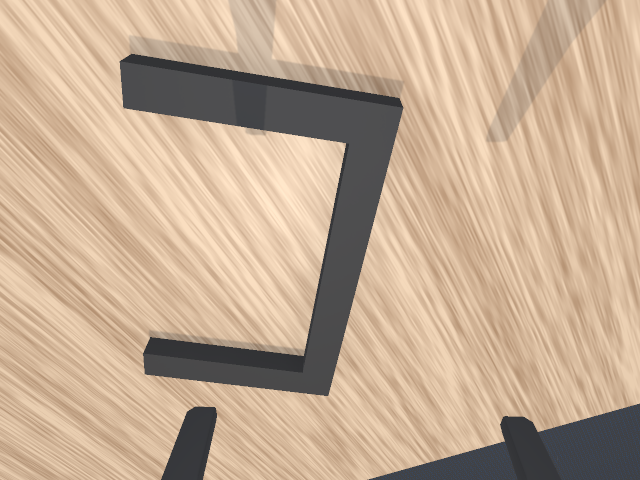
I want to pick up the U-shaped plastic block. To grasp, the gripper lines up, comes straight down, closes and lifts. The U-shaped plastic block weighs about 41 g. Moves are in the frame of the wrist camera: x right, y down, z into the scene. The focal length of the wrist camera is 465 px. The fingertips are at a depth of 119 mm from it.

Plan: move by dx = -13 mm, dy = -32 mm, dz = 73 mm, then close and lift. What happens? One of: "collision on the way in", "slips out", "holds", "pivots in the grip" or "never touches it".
holds

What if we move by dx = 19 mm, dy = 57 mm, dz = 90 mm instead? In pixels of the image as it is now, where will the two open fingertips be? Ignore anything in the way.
(303, 464) and (465, 469)

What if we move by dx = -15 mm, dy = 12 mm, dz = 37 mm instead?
(197, 406) and (414, 413)

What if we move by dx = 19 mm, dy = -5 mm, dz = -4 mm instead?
(287, 399) and (582, 408)

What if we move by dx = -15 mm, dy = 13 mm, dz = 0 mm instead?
(159, 461) and (443, 470)
